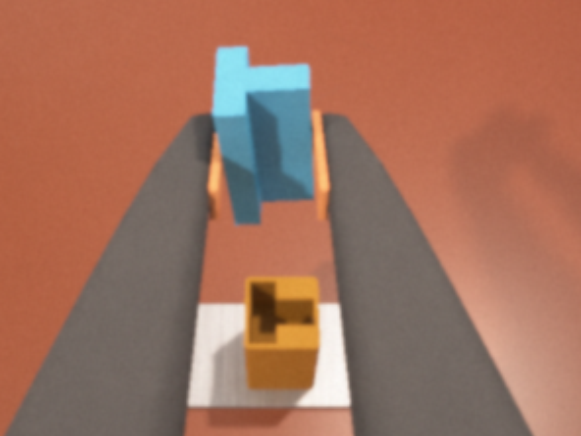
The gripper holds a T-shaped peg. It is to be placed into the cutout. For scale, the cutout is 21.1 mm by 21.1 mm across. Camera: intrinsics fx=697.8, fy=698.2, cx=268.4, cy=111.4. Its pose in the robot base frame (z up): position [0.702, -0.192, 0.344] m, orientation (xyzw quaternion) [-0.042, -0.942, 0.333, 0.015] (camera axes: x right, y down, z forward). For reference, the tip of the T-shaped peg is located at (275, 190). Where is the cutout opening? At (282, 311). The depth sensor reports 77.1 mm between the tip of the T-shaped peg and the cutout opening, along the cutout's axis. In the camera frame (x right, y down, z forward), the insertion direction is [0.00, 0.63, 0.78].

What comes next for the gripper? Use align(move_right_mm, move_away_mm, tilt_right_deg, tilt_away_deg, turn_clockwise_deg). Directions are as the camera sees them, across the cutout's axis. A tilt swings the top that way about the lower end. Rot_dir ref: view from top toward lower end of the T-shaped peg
align(2.7, 2.7, 4, -2, 0)

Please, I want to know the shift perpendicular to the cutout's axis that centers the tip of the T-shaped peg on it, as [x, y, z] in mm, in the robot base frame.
[-3.0, -2.4, 0.0]

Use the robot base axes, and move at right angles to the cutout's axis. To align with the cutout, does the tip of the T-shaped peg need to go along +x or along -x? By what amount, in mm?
3 mm -x

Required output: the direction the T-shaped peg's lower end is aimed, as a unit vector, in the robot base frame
[-0.07, 0.05, -1.00]

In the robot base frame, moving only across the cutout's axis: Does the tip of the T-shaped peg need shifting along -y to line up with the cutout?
Yes

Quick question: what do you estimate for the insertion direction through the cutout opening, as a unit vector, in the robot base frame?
[0.00, 0.00, -1.00]
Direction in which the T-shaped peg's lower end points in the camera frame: [0.07, 0.66, 0.75]
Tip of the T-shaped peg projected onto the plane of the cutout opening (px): (273, 319)
